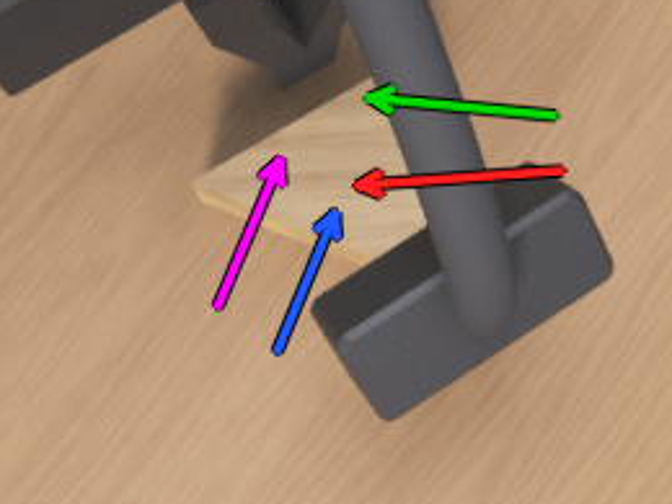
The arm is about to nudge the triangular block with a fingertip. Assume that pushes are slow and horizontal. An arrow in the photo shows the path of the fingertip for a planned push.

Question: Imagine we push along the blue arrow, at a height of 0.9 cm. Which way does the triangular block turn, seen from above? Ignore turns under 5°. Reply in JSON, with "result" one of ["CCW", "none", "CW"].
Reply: {"result": "none"}
